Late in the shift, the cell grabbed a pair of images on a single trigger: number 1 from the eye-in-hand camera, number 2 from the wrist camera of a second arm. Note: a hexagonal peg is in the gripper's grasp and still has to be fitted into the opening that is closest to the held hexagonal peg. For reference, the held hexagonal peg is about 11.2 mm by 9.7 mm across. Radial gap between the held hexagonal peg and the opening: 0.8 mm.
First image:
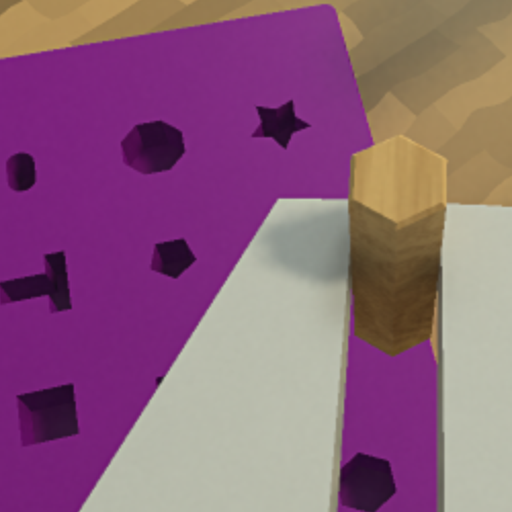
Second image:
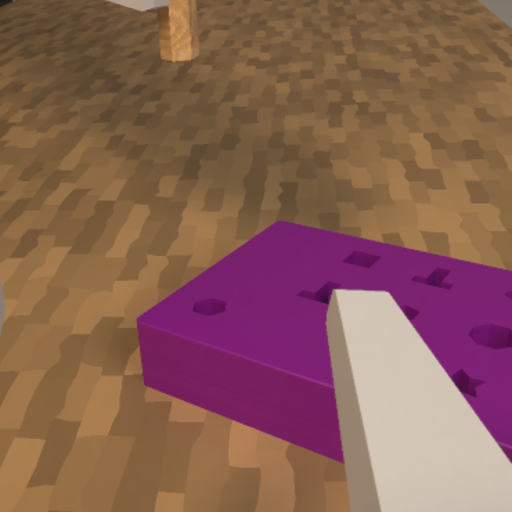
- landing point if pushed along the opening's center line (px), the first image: [387, 488]
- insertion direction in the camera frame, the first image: [-0.06, 0.45, 0.89]
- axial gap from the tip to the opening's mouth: 84.7 mm
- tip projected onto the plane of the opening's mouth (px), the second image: [198, 310]
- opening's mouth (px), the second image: [209, 306]
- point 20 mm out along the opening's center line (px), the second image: [206, 255]
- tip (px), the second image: [180, 58]
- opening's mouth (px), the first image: [365, 482]
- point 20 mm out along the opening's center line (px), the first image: [364, 454]
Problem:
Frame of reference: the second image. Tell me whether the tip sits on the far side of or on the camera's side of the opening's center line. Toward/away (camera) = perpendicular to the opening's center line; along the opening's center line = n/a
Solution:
camera's side
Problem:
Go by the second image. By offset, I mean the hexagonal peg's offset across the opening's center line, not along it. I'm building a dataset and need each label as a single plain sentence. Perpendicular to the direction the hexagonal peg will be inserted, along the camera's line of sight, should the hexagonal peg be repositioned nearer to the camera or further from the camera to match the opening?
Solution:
It should be repositioned further from the camera.
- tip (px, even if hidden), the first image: [393, 318]
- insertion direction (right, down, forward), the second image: [0.06, 0.85, 0.52]
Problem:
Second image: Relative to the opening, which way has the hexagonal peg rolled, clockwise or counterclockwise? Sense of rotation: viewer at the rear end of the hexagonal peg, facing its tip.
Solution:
clockwise
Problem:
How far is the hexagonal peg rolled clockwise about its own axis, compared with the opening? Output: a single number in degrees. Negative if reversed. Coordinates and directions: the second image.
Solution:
16
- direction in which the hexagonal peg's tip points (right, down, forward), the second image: [0.06, 0.85, 0.52]
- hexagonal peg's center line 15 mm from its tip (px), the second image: [176, 3]
